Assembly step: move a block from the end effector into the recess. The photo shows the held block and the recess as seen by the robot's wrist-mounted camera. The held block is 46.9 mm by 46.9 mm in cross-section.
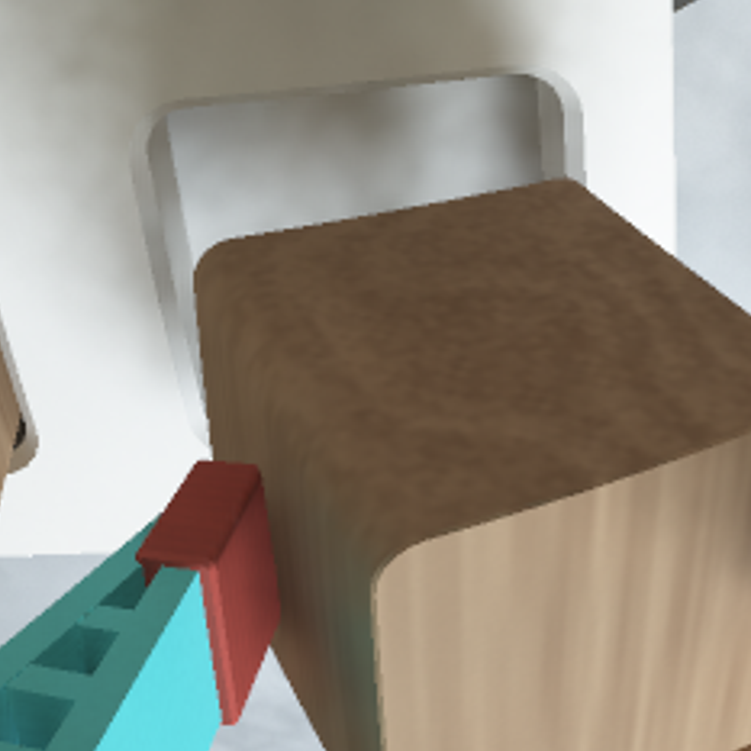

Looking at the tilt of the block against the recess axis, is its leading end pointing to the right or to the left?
Left
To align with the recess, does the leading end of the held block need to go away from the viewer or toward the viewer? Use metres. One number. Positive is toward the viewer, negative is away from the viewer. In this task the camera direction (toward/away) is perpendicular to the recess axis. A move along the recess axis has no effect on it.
0.0066
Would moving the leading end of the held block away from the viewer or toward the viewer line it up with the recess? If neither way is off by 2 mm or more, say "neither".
Toward
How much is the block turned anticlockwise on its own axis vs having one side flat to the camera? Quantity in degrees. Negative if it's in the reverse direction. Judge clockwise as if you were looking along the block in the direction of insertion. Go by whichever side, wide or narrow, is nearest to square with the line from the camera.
-28
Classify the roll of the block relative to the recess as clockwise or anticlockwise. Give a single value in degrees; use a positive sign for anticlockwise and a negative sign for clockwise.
-6
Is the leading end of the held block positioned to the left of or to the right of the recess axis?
Right
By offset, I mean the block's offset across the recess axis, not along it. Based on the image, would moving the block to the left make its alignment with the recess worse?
No
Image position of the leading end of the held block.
[403, 383]
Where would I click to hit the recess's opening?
[374, 280]
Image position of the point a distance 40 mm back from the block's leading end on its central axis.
[581, 603]
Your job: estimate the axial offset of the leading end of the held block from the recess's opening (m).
0.0128 m
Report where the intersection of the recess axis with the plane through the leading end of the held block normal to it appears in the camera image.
[383, 340]
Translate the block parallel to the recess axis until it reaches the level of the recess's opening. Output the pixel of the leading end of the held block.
[393, 322]
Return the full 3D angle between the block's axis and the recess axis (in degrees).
18°
